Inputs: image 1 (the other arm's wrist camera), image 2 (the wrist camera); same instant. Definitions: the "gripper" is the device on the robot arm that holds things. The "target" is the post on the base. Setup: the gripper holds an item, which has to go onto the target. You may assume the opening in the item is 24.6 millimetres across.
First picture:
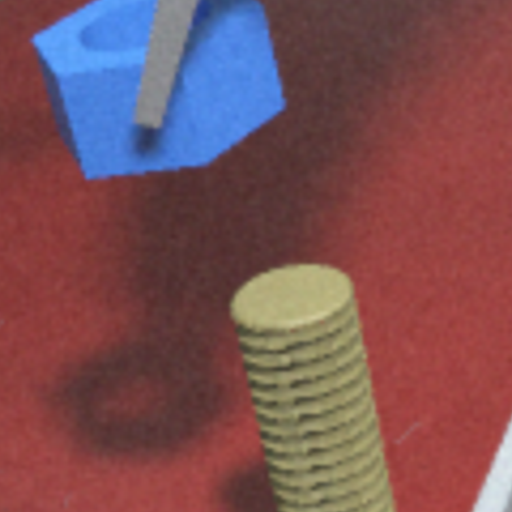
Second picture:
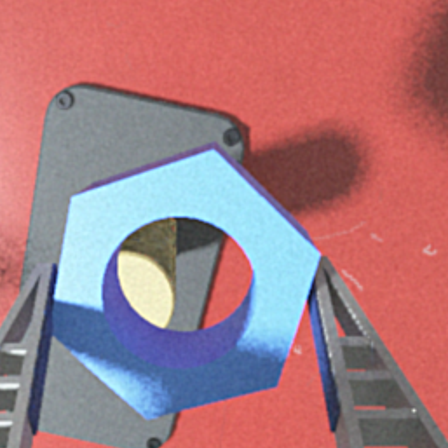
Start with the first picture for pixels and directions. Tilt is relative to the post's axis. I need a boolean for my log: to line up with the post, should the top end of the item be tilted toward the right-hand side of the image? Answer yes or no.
yes
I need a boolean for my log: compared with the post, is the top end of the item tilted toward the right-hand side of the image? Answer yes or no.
no
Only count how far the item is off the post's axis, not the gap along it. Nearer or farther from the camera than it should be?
farther
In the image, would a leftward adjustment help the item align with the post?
No
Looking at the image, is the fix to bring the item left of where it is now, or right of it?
The fix is to bring it right.
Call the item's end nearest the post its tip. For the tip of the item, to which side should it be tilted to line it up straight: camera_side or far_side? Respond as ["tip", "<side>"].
["tip", "camera_side"]
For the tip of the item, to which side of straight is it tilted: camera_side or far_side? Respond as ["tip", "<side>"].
["tip", "far_side"]
